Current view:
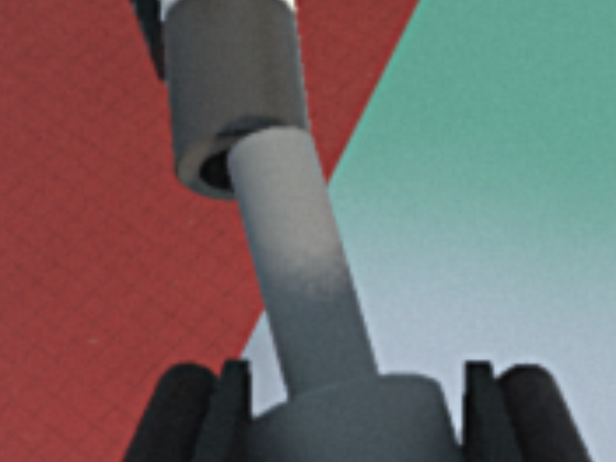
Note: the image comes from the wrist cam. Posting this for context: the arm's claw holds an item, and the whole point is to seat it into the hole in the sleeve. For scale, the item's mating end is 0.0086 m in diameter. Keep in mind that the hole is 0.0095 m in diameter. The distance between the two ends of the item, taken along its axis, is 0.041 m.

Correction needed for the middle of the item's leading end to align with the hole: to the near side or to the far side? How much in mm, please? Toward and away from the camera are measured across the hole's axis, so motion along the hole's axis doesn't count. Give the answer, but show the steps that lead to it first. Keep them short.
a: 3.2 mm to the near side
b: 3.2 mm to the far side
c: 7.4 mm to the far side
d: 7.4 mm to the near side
Tip at (270, 152), hole at (244, 170)
Gap along the axis ≈ 2.4 mm
Pushed straight in, it lands at (268, 130)
Its miss has a component of 37.4 px to the near side
Scale that way ≈ 5.06 px/mm
Offset = 37.4 / 5.06 = 7.4 mm
=> c
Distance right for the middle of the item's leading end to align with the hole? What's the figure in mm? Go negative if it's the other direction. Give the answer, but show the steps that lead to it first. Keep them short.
Tip at (270, 152), hole at (244, 170)
Gap along the axis ≈ 2.4 mm
Pushed straight in, it lands at (268, 130)
Its miss has a component of 27.3 px right
Scale that way ≈ 9.91 px/mm
Offset = 27.3 / 9.91 = 2.8 mm
=> -2.8
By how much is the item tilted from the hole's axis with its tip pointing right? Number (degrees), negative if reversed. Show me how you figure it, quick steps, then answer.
Tip at (270, 152)
30 mm back along its center line: (349, 443)
If it were straight, that would be at (303, 452)
The difference has a component of 46.5 px right
At about 11.24 px/mm, that's 46.5 / 11.24 = 4.1 mm
Its rear end leans asin(4.1 / 30) = 8° that way, so its tip points left
=> -8
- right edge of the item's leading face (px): (313, 143)
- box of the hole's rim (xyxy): [198, 146, 289, 191]
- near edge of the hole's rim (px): (241, 146)
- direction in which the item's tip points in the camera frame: [-0.26, -0.93, 0.27]
